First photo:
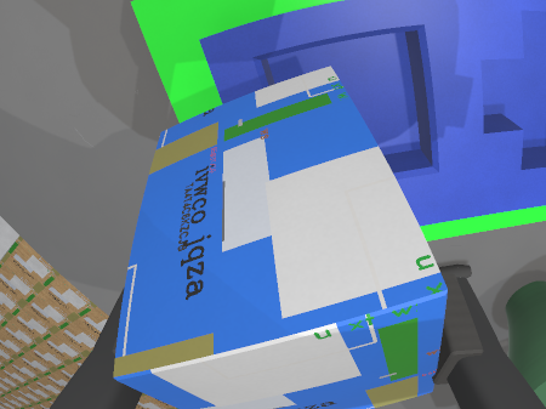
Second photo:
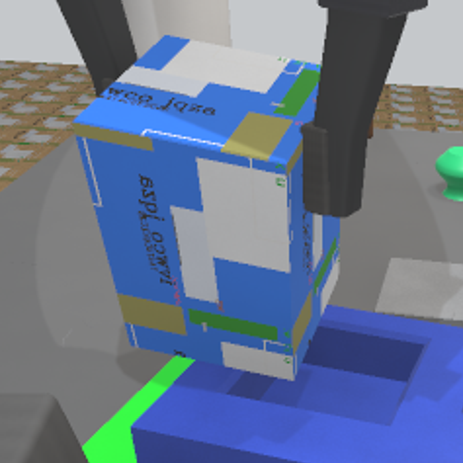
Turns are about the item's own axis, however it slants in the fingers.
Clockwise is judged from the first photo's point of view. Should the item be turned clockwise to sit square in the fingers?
yes
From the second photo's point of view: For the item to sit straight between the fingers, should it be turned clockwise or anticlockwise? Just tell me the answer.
clockwise
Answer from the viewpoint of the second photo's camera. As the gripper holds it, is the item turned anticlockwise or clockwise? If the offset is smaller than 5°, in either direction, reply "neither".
anticlockwise
